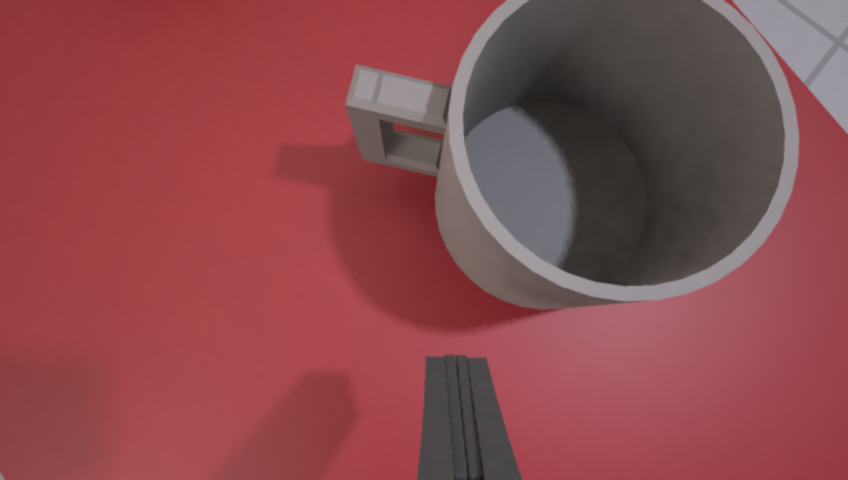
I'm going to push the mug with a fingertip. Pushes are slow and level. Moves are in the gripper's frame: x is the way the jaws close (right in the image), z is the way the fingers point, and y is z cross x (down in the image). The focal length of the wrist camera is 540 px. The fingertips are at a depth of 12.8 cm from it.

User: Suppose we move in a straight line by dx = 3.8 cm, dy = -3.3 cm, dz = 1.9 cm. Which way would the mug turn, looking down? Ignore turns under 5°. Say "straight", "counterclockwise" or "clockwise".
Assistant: counterclockwise

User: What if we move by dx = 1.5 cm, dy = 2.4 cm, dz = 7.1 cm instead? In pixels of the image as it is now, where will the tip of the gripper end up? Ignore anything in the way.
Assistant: (480, 321)

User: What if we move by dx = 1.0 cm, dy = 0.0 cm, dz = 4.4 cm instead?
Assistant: (479, 299)

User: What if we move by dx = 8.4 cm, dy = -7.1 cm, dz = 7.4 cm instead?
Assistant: (713, 64)

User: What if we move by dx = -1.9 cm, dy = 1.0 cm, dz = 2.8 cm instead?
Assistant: (380, 352)

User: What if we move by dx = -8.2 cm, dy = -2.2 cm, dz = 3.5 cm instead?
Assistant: (157, 235)

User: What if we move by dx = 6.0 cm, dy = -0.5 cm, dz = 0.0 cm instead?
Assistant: (707, 373)

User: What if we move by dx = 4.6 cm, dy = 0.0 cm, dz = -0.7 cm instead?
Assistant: (656, 410)
